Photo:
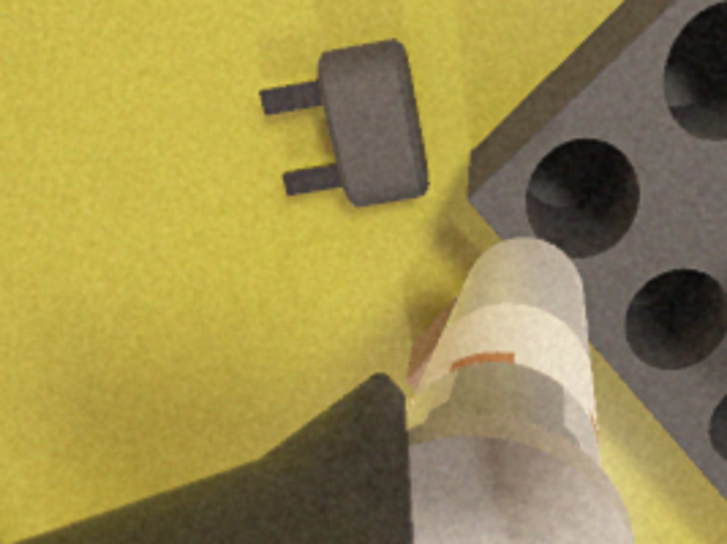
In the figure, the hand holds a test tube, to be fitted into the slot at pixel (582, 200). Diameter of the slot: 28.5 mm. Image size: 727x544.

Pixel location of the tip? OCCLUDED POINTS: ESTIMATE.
[523, 299]
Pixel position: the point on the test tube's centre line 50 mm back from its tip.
[512, 369]
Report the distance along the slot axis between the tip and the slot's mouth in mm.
Hard to tell when looking along the axis: roughly 34 to 58 mm. A look from the side would help.
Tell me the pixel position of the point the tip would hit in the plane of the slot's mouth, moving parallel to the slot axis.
[518, 249]
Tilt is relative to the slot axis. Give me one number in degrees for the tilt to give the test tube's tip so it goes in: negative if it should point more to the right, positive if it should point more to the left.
+3°
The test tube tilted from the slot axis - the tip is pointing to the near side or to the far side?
Far side
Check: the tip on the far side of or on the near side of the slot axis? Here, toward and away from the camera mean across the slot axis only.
Far side
